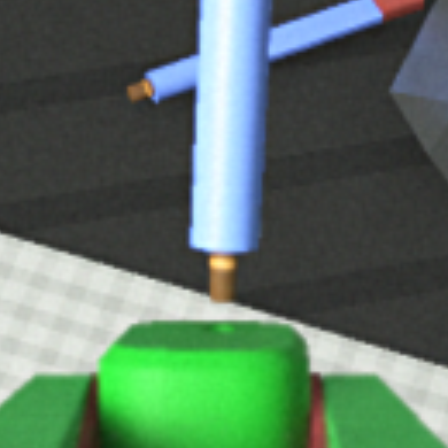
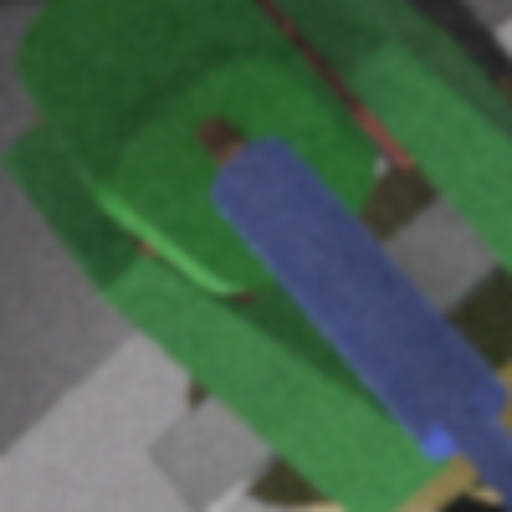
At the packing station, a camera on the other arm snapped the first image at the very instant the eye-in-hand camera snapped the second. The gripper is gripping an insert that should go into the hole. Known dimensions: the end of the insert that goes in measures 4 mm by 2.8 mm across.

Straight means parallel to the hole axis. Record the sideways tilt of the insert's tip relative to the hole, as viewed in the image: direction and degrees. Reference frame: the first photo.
Left, 2°
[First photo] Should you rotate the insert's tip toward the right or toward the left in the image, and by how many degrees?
Toward the right, 2°
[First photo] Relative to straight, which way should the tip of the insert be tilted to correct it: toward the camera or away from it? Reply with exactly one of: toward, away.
toward
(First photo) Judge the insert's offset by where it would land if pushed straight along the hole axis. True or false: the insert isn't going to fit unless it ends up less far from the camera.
True
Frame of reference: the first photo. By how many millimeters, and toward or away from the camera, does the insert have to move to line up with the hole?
4.9 mm toward the camera.
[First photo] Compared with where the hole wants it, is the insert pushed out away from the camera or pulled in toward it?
Pushed out
